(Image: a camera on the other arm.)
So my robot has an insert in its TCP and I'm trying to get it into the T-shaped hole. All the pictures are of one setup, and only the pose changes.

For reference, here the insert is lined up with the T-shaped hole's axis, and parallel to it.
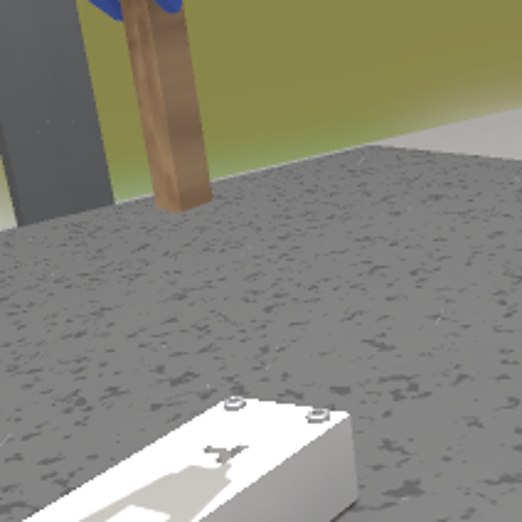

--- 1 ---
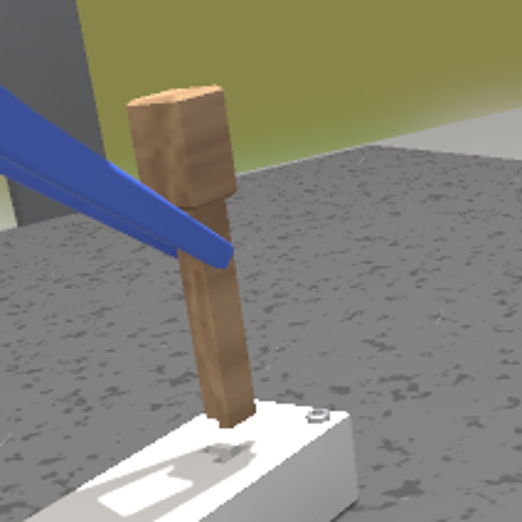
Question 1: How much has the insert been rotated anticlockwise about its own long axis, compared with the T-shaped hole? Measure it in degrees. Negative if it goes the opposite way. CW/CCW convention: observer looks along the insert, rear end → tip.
0

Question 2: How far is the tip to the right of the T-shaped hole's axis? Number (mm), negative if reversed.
3

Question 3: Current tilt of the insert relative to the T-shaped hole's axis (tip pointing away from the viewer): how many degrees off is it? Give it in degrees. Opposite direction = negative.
0
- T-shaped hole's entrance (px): (220, 451)
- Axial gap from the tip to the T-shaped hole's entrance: 7 mm

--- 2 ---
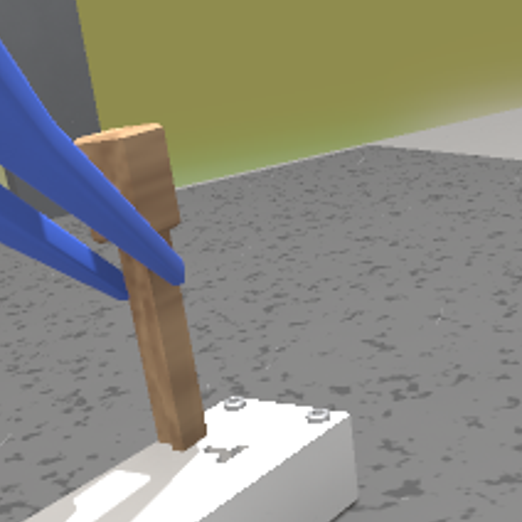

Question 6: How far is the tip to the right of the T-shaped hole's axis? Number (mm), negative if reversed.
-9

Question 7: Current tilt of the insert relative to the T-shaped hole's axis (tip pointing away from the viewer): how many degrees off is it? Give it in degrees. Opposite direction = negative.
-2
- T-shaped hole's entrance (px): (220, 451)
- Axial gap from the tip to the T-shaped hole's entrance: 0 mm

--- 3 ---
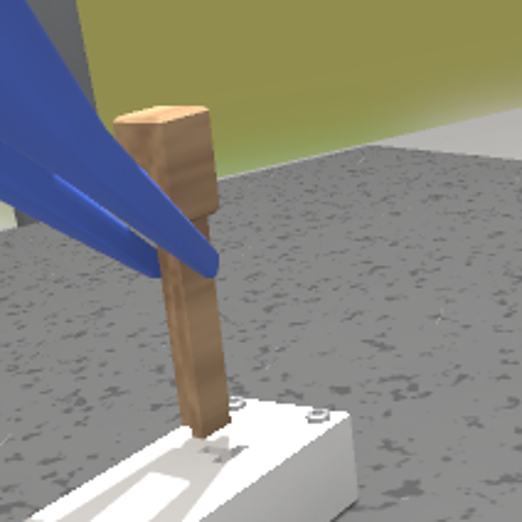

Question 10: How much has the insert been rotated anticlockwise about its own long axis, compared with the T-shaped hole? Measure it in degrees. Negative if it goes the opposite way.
-3

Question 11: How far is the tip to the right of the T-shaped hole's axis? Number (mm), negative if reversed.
-3

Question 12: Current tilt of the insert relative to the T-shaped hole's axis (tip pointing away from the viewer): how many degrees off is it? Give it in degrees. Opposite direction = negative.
2
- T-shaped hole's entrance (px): (220, 451)
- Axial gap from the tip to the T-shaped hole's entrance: 3 mm

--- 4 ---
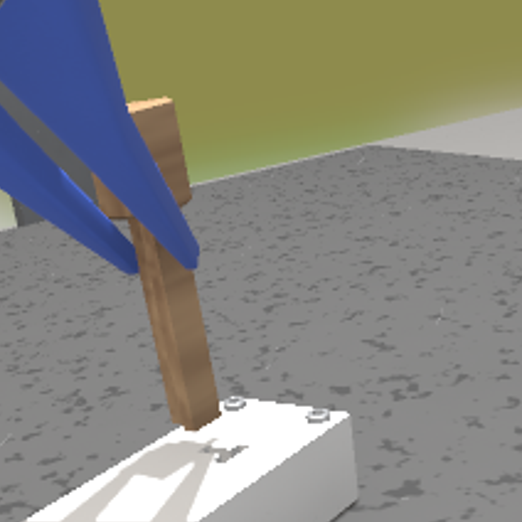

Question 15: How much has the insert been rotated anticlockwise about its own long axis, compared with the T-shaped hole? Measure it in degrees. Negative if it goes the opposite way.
0

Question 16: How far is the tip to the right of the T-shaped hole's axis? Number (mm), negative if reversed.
-5

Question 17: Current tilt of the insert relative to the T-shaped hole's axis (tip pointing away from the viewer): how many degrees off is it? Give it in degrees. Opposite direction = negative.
-1
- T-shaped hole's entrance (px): (220, 451)
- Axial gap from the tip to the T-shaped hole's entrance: 5 mm

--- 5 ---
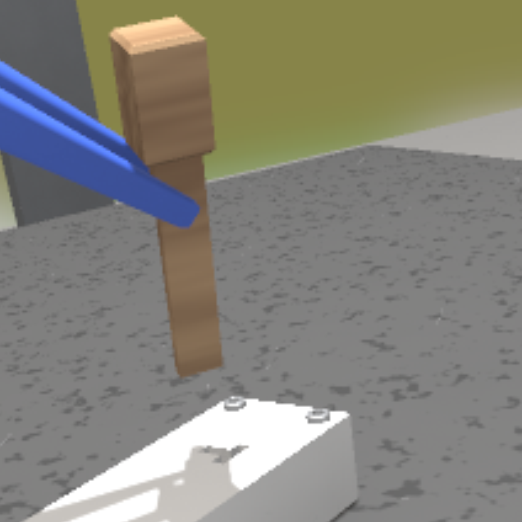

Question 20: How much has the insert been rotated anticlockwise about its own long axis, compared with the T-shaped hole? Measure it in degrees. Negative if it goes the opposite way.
-32

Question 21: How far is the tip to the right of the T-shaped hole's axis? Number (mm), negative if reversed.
-2

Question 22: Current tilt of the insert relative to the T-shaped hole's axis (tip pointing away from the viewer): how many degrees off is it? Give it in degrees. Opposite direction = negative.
15
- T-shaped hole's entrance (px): (220, 451)
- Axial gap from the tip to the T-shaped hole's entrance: 21 mm

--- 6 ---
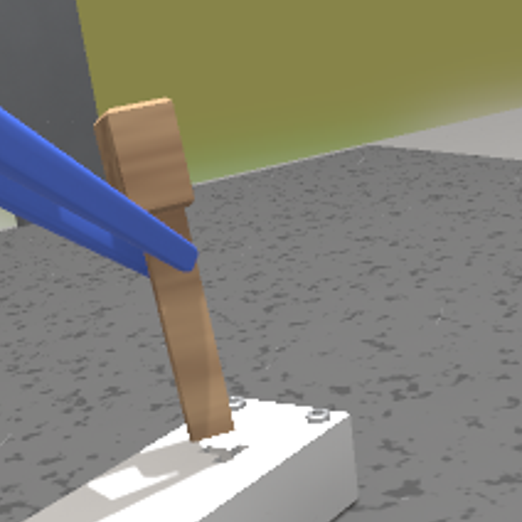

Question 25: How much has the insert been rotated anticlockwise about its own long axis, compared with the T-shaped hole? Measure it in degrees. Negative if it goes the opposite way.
-30

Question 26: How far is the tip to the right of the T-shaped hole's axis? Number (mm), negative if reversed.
-2

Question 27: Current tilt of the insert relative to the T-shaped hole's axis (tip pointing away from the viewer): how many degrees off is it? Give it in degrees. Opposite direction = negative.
-12
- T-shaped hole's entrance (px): (220, 451)
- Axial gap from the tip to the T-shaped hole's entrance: 6 mm

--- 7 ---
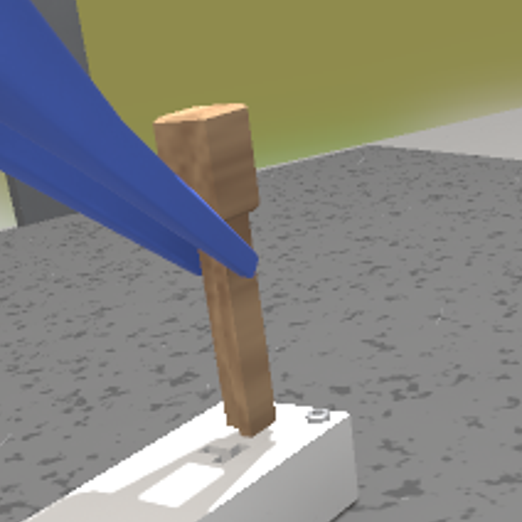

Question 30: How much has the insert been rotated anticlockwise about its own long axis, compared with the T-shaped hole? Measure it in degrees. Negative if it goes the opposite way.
0

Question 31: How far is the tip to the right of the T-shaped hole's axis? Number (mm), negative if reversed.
7

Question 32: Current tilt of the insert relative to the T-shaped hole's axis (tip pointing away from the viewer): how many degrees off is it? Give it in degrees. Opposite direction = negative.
0
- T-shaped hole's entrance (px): (220, 451)
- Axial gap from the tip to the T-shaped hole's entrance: 2 mm
